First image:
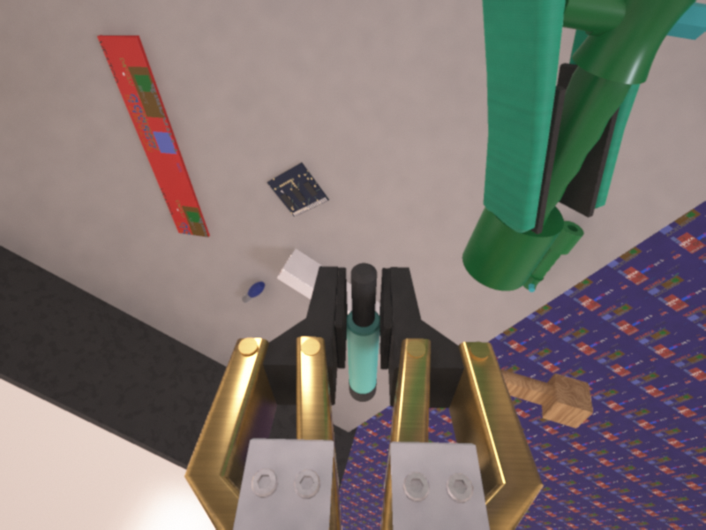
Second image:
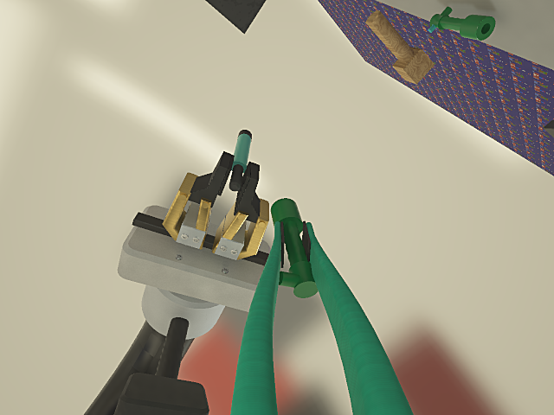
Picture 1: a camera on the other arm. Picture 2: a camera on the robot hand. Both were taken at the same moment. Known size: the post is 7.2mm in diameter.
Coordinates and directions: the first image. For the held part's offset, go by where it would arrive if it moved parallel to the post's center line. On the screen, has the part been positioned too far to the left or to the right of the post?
It has been positioned too far to the right.
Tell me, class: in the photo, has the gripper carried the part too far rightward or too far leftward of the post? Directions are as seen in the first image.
It has carried it too far rightward.
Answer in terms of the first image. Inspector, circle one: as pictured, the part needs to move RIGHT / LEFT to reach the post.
Left
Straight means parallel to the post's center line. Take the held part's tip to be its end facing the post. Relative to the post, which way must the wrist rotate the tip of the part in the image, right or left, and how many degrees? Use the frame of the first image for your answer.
Right, 7 degrees
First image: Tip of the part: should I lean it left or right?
Right.
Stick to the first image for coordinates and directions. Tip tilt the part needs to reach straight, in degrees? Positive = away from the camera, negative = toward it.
+5°
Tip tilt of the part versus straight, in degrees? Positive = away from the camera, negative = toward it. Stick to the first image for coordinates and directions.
-5°
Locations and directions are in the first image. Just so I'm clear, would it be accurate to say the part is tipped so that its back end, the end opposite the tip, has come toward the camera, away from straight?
No
